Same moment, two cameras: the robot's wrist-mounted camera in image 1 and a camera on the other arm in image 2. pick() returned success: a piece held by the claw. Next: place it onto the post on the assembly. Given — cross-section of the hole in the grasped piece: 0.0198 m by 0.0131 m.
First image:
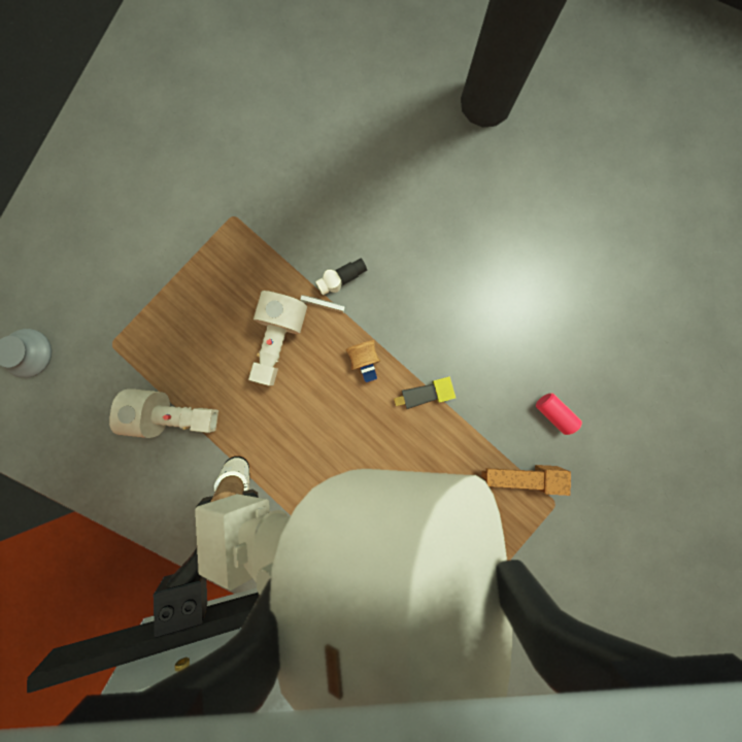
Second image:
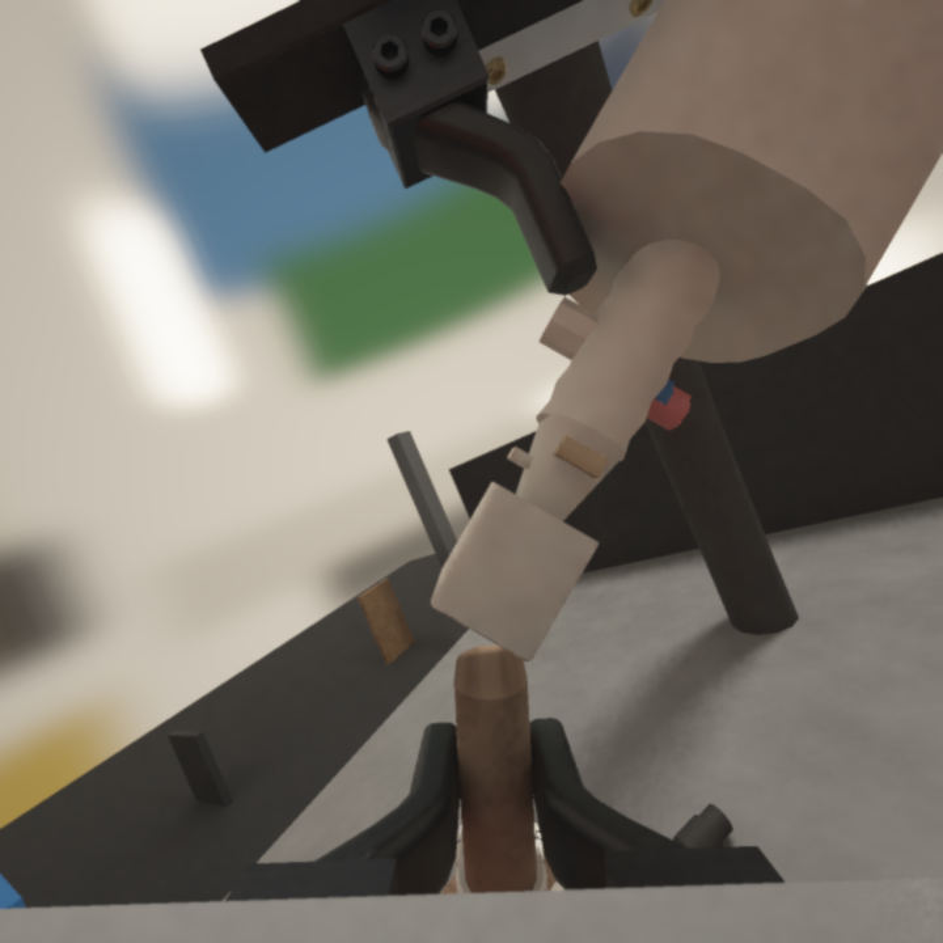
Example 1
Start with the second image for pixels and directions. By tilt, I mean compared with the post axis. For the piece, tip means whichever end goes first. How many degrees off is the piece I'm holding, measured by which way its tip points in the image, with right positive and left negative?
-33°

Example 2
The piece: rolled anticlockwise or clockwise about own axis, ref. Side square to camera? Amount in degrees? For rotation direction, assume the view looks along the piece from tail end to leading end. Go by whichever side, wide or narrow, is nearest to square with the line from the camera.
Anticlockwise, 10 deg
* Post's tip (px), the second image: [489, 668]
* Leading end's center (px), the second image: [479, 608]
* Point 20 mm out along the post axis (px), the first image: [221, 534]
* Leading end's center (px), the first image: [219, 532]
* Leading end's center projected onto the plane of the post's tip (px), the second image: [483, 675]
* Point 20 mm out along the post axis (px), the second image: [484, 557]
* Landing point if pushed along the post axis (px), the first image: [222, 521]
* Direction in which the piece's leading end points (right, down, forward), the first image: [-0.79, 0.13, 0.60]

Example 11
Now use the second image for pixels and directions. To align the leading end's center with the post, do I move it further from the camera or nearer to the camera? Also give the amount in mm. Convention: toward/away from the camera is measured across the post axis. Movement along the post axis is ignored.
Further, 2.0 mm

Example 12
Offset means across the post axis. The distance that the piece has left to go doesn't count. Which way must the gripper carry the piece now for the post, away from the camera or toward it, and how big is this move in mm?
Away from the camera, 2.0 mm.
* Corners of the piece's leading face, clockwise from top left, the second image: [442, 568], [515, 610], [531, 665], [428, 605]
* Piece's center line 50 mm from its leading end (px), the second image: [623, 358]

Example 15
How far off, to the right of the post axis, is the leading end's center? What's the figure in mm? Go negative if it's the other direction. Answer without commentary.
-1.3

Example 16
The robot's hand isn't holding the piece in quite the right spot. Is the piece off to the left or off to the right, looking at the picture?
It's off to the left.
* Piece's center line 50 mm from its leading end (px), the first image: [308, 561]

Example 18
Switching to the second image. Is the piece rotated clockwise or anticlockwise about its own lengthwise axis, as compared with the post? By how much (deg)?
0 deg
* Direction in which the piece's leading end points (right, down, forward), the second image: [-0.50, 0.87, 0.00]
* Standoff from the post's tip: 11.6 mm

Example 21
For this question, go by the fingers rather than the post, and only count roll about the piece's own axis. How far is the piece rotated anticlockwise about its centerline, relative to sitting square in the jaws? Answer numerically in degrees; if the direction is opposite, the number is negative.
2
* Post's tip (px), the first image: [225, 515]

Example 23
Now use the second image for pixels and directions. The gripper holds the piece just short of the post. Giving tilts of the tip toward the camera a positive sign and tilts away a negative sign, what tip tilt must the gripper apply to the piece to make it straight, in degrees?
-2°

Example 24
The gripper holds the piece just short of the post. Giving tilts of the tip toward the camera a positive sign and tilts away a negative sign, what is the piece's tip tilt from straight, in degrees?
+2°

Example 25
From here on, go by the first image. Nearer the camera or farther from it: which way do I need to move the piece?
Nearer the camera.

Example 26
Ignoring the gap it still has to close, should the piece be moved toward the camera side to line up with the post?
Yes
